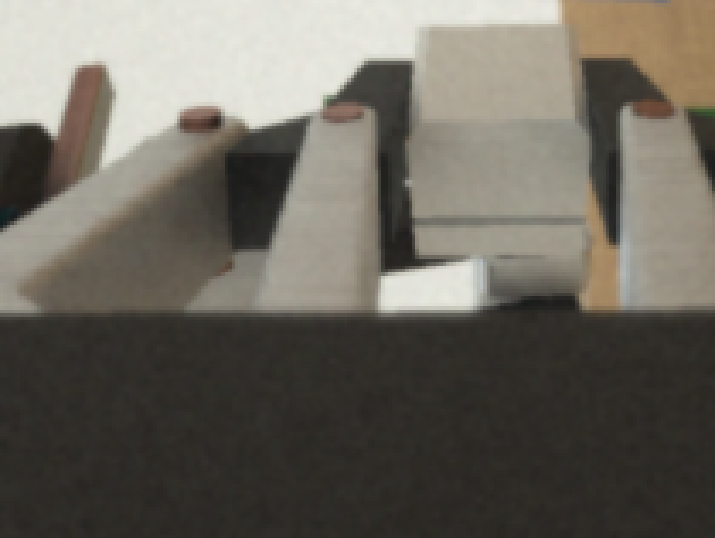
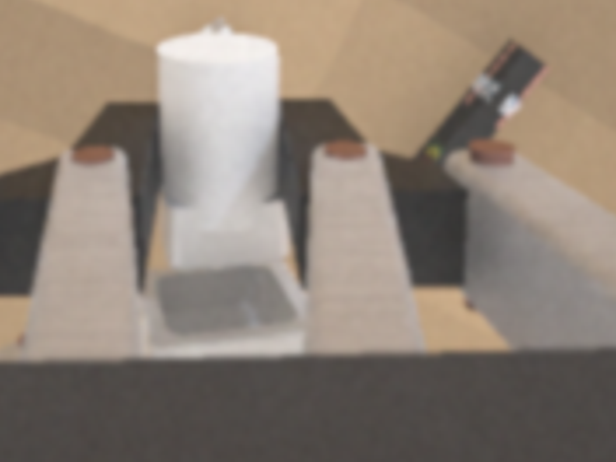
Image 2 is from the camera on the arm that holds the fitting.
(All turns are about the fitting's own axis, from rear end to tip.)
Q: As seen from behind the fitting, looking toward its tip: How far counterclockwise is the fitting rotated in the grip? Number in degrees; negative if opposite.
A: +8
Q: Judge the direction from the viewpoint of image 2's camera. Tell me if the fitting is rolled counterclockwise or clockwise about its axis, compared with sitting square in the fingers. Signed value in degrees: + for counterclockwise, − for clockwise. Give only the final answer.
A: +8
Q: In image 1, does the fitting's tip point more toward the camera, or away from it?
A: Toward
